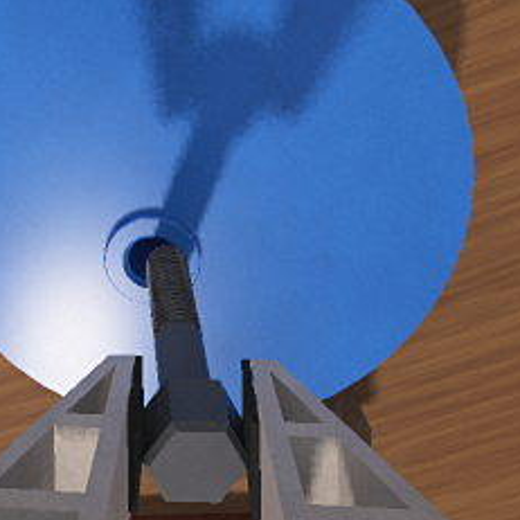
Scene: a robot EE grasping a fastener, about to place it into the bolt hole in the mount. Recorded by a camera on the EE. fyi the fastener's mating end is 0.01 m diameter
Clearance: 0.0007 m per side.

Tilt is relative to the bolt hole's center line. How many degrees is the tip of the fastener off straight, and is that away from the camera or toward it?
2°, toward the camera
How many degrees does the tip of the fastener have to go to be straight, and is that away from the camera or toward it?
2°, away from the camera
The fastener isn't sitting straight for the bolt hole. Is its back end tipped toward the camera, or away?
Away
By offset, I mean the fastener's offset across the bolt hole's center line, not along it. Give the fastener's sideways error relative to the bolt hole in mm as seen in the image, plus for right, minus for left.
+3.4 mm
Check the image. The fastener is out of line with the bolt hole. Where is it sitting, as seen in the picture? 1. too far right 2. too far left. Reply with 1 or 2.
1
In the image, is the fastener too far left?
No
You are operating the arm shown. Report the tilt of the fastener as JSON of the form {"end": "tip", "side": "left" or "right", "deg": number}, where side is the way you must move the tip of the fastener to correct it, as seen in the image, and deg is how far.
{"end": "tip", "side": "right", "deg": 5}
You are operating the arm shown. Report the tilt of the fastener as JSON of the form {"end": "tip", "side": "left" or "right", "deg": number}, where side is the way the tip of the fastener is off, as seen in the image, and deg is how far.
{"end": "tip", "side": "left", "deg": 5}
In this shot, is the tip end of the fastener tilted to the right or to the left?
It's tilted to the left.
